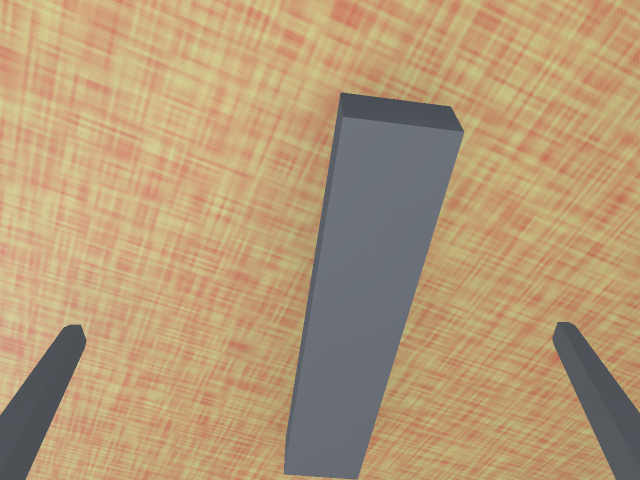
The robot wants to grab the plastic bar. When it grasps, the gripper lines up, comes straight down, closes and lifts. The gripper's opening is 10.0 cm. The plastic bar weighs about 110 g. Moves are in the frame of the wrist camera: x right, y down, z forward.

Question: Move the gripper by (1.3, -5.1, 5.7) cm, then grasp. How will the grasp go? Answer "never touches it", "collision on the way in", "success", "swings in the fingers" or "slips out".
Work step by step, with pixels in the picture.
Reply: Open fingertips: (202, 139) and (516, 138)
Their height above the table: 0.4 cm
Way in: clear.
The fingers overlap it by 1.6 cm from their tips.
Width at the pads: 3.4 cm
Once gripped, the pads press on it about 5° from head-on.
Weight: about 110 g
Center of mass: (350, 326), 7.7 cm horizontally from the middle of where it's gripped
The pads can hold that.
Answer: success
